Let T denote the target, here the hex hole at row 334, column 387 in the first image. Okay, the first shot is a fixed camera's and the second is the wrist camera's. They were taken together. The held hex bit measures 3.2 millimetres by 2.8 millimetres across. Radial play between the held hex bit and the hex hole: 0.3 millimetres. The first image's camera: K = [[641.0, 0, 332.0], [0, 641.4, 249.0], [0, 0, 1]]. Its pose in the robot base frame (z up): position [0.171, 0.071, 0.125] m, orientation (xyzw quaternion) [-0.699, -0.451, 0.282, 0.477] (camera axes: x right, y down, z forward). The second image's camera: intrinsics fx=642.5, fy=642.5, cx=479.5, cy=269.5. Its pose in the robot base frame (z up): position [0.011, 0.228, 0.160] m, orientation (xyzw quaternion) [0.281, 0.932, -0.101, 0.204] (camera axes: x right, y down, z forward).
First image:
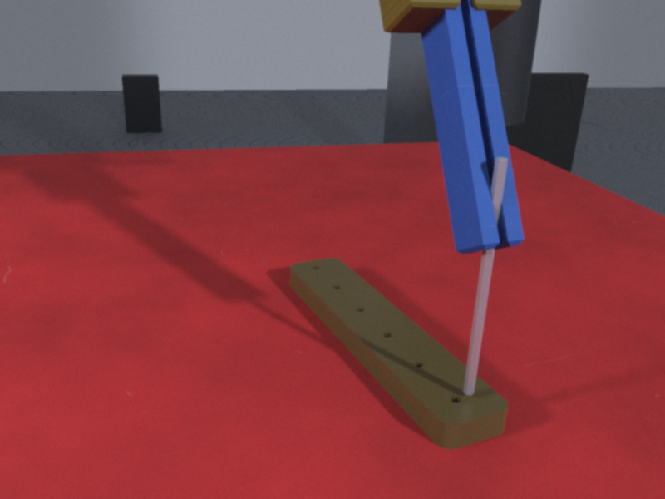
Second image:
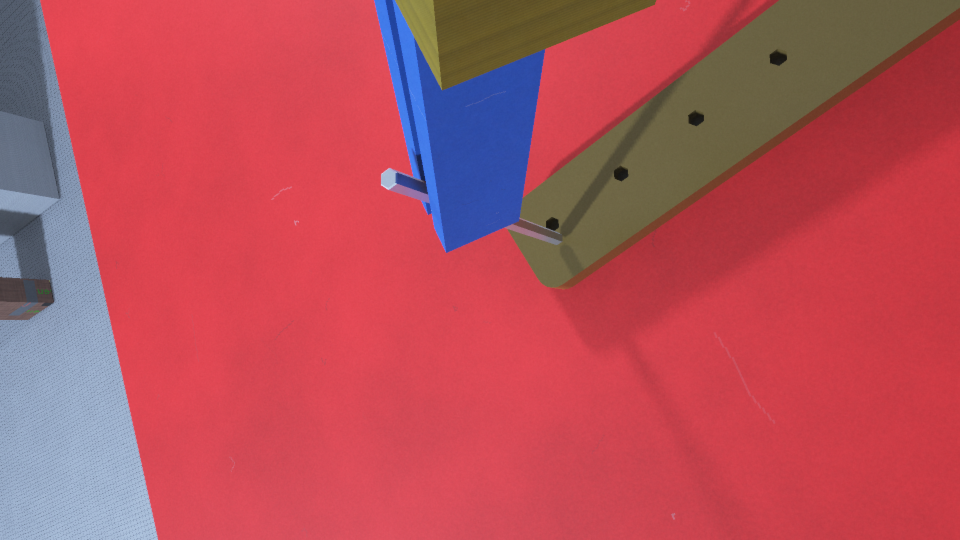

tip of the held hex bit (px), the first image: [468, 393]
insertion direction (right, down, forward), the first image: [-0.04, 0.92, 0.39]
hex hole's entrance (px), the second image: [696, 118]
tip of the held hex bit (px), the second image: [557, 238]
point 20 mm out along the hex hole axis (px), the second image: [682, 89]
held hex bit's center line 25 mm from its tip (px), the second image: [518, 224]
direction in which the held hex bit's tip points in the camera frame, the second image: [0.44, 0.07, 0.90]
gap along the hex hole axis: 1.4 mm
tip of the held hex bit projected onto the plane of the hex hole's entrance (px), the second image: [559, 239]
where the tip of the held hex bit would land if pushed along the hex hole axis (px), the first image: [467, 396]
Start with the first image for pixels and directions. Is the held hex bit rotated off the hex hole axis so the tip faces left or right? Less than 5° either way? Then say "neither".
neither
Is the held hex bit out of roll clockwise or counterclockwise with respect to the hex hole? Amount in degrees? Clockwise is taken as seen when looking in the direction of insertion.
4° clockwise
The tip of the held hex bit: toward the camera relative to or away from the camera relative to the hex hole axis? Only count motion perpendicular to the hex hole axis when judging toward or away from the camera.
toward
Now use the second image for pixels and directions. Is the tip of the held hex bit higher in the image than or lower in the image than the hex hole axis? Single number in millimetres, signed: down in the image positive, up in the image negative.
+26.1
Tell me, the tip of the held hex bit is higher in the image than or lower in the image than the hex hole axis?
lower
